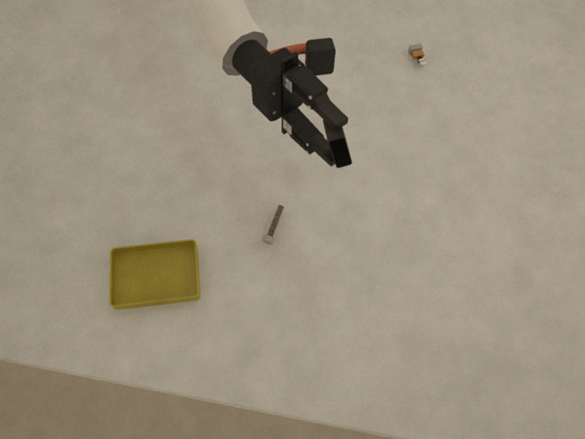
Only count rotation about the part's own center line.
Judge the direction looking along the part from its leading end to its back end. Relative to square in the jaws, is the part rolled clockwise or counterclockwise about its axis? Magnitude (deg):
counterclockwise, 16°
